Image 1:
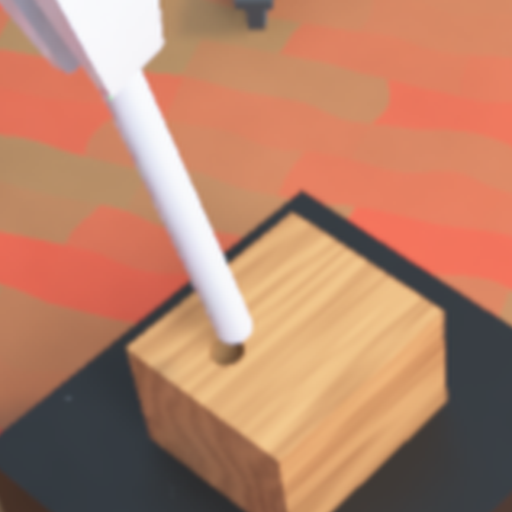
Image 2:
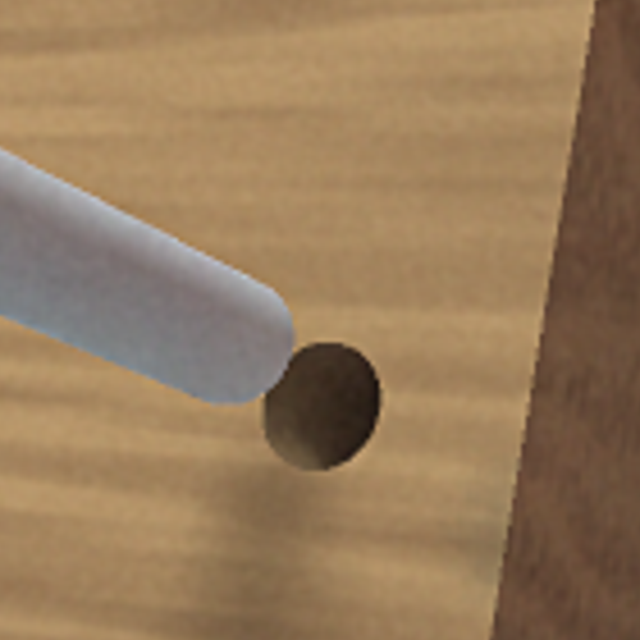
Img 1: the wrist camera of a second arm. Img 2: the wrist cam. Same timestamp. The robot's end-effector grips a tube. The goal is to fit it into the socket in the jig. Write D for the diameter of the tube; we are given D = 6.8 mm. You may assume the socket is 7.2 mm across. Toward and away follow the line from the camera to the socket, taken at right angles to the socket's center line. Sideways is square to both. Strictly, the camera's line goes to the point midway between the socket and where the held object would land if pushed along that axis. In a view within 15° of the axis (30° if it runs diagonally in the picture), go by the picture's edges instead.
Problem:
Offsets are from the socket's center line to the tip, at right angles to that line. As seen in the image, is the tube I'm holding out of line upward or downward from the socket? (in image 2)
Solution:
upward
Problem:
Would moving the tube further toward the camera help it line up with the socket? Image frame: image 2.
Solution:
Yes
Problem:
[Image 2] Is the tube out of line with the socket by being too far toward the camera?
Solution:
No
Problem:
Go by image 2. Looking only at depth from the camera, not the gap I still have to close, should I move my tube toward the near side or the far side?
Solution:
Toward the near side.
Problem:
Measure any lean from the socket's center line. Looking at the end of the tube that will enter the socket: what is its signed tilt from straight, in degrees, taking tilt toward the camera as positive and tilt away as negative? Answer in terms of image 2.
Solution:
-9°
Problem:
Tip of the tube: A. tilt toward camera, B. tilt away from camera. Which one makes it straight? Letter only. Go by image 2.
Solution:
A
